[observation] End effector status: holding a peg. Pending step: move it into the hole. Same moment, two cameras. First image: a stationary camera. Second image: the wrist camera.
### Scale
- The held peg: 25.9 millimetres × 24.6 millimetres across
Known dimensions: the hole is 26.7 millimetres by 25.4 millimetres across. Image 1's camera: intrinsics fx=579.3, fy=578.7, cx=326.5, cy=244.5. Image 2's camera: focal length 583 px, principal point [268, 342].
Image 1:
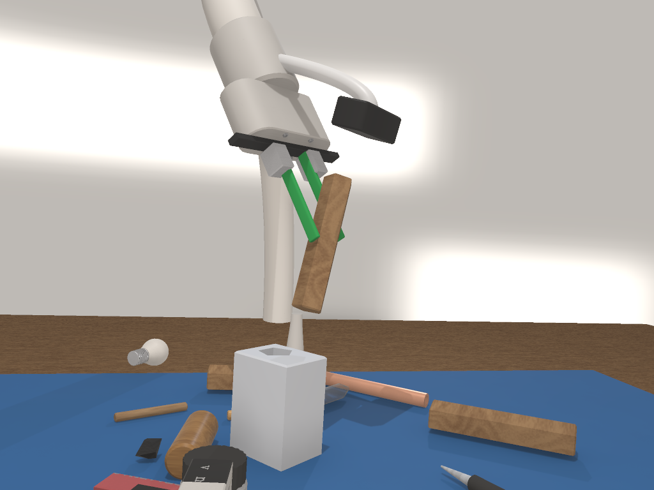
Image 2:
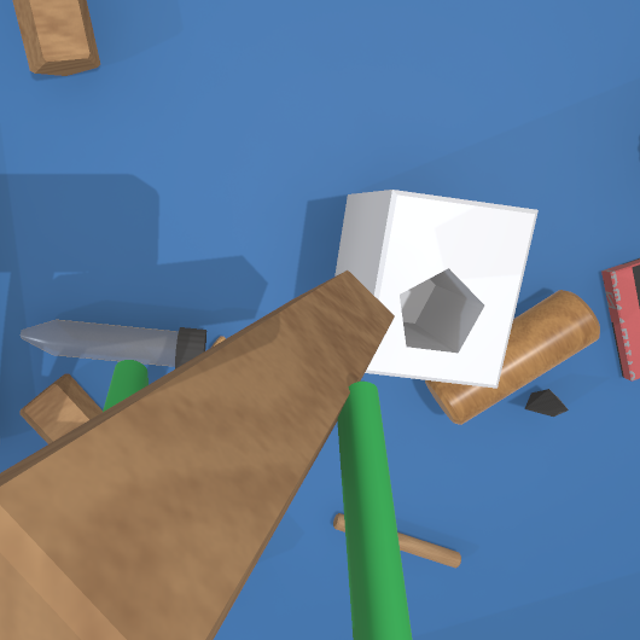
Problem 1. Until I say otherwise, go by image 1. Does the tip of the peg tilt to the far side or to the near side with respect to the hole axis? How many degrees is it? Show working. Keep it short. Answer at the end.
If it were straight, the peg would be seen about 81° from end-on
It's seen about 98° from end-on
Its tail end leans 98 - 81 = 17° to the far side, so its tip points to the near side
So: Near side, 17°
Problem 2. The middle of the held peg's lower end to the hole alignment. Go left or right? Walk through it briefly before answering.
Tip at [307, 309], hole at [276, 351]
Gap along the axis ≈ 29.5 mm
Pushed straight in, it lands at [305, 345]
Its miss has a component of 28.7 px right
Scale that way ≈ 1.25 px/mm
Offset = 28.7 / 1.25 = 23.0 mm
So: Left
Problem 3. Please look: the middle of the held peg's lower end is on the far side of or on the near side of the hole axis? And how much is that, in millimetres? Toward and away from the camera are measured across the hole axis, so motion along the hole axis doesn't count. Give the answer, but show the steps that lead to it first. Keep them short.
Image 1: tip at [307, 309], hole at [276, 351]
Image 2: tip at [341, 322], hole at [439, 314]
Let g be the gap along the axis, d the offset away from image 1's camera, and s the offset to the right in image 1
s ≈ 23.0 mm
In image 1 it looks 34.8 mm out along the axis: 0.97 g + 0.23 d - 0.01 s = 34.8
In image 2 it looks 13.7 mm across the axis (down is positive): 0.9 d - 0.44 s = 13.7
Solving: g = 29.8 mm, d = 26.5 mm
So: Far side, 26.5 mm
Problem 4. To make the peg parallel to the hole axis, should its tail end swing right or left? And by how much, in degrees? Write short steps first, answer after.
Tip at [307, 309]
50 mm back along its center line: [321, 252]
If it were straight, that would be at [310, 249]
The difference has a component of 11.4 px right
At about 1.2 px/mm, that's 11.4 / 1.2 = 9.5 mm
Its tail end leans asin(9.5 / 50) = 11° that way, so its tip points left
So: Left, 11°
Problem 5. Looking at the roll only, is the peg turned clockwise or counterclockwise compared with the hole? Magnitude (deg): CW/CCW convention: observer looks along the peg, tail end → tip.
Counterclockwise, 1°
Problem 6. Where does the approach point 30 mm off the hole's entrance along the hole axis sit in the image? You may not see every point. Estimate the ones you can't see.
[278, 313]
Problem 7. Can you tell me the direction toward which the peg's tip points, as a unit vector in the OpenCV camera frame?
[-0.23, 0.94, -0.26]
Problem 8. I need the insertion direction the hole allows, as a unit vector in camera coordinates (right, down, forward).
[-0.06, 1.00, 0.05]
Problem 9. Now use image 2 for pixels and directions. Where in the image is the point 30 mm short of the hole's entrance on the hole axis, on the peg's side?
[478, 335]
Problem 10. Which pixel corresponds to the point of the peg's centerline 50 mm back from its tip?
[284, 380]
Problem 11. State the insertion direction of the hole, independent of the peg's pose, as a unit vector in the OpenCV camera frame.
[-0.04, -0.23, 0.97]
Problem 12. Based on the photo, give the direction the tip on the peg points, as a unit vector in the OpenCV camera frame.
[0.31, -0.23, 0.92]
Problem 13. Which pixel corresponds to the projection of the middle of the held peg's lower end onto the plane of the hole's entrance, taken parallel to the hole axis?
[325, 303]
